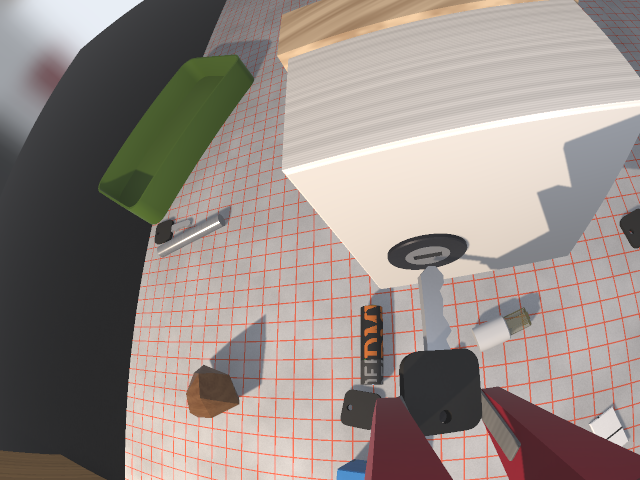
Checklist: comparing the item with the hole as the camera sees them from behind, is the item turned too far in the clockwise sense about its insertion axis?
Yes

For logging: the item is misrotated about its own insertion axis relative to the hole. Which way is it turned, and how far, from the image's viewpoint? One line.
clockwise 28 degrees

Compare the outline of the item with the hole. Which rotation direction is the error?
Clockwise
